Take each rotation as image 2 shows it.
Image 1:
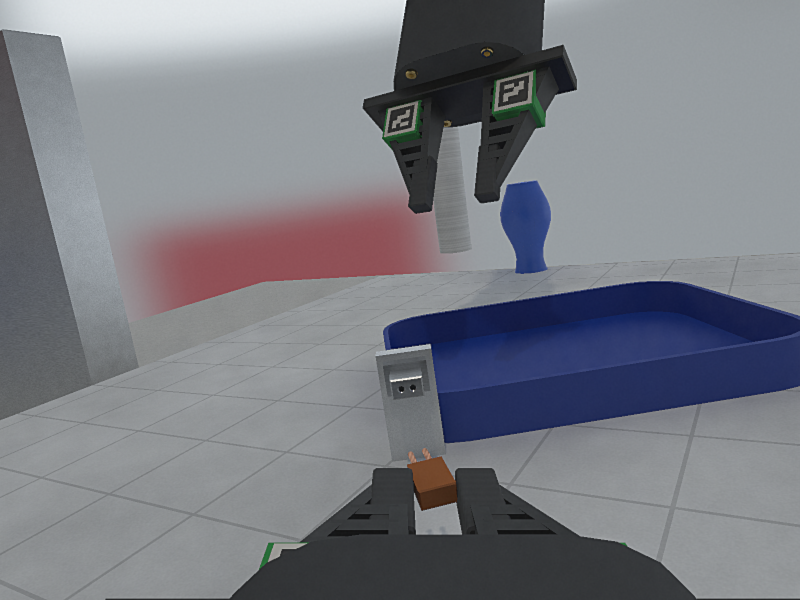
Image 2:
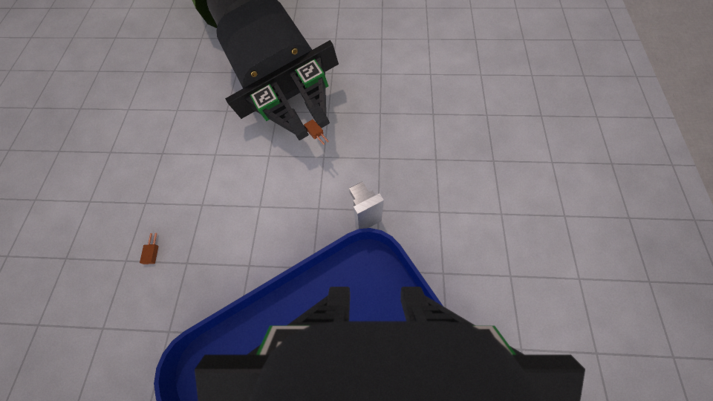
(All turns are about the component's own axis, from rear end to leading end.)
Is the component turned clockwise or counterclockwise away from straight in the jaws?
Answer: Clockwise
